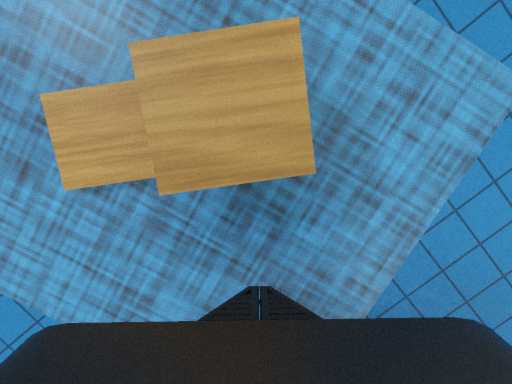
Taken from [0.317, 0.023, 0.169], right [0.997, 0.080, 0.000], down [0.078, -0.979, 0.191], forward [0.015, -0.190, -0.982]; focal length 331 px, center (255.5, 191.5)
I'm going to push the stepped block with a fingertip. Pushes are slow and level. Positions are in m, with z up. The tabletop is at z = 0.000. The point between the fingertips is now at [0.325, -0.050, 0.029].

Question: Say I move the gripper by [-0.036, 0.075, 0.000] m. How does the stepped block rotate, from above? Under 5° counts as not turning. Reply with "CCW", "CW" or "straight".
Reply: CW
